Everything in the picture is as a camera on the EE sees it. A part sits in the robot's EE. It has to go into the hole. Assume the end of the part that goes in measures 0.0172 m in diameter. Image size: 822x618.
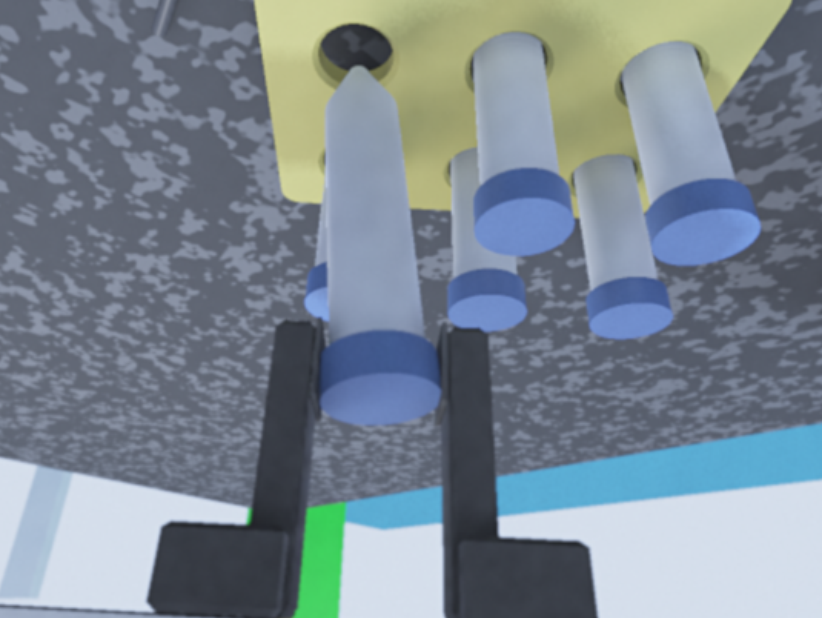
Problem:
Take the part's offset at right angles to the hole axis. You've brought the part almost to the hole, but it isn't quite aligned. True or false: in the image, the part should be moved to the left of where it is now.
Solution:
True
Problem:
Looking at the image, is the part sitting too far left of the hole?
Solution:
No
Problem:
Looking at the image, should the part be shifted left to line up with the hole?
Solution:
Yes
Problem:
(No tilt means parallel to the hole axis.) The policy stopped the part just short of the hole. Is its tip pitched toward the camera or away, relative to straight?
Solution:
Its tip is pitched away from the camera.
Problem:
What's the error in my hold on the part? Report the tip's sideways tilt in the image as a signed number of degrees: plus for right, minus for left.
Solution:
-5°
